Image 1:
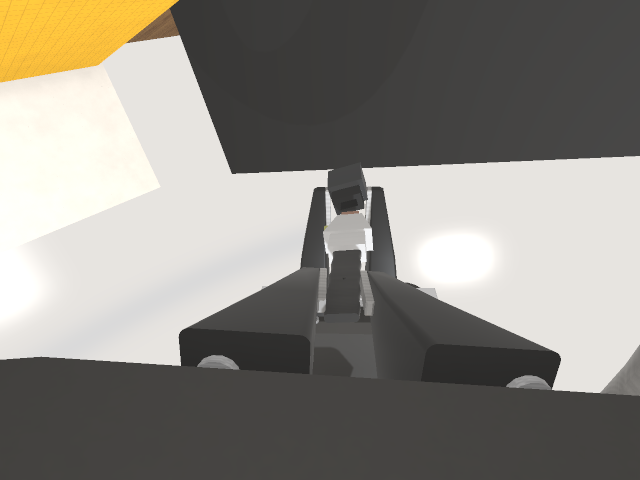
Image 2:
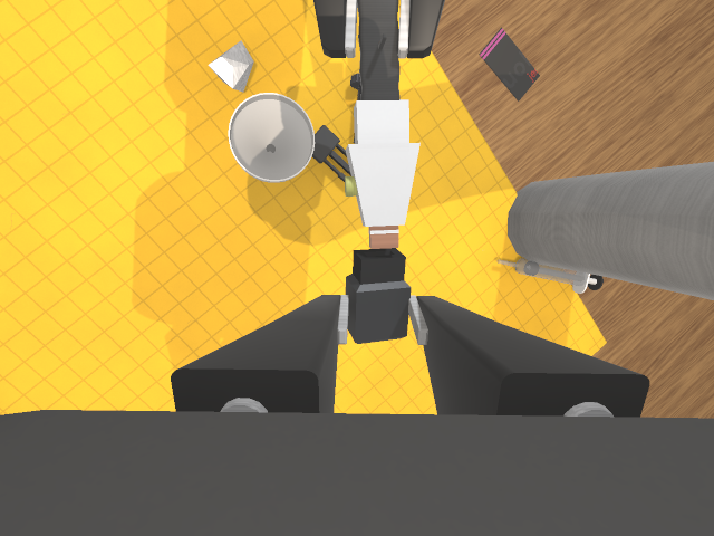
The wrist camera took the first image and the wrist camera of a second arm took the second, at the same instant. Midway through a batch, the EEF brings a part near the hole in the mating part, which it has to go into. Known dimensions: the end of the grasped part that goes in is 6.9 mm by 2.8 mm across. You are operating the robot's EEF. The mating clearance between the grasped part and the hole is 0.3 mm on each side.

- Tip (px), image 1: [350, 214]
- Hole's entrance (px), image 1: [348, 204]
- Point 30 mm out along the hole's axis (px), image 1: [350, 252]
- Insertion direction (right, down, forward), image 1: [0.04, -0.65, 0.76]
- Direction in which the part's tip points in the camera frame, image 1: [0.11, -0.47, 0.87]
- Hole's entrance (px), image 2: [379, 253]
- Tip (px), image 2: [384, 247]
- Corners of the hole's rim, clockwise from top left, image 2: [363, 252], [390, 250], [395, 254], [367, 256]
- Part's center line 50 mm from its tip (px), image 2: [378, 27]
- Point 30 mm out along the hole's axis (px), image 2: [385, 129]
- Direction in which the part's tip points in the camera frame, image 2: [0.04, 0.98, 0.18]
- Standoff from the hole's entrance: 0.25 cm
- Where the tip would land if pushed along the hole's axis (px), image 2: [383, 257]
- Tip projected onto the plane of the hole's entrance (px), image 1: [350, 210]
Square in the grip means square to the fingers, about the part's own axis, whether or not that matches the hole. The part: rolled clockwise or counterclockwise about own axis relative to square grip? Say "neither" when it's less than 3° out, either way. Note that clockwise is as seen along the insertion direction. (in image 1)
Counterclockwise
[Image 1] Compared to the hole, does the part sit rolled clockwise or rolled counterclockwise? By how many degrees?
Clockwise, 10°
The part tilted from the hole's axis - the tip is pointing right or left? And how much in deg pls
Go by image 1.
Right, 3°
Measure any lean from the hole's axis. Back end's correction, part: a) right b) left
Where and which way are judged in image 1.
a
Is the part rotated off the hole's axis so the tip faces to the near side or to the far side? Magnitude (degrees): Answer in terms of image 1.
Far side, 13°
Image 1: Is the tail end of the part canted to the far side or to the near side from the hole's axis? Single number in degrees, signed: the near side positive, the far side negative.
13
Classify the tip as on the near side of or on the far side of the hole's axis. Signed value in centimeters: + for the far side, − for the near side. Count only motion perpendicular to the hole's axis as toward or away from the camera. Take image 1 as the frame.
0.32
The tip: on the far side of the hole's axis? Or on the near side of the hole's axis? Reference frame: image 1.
Far side
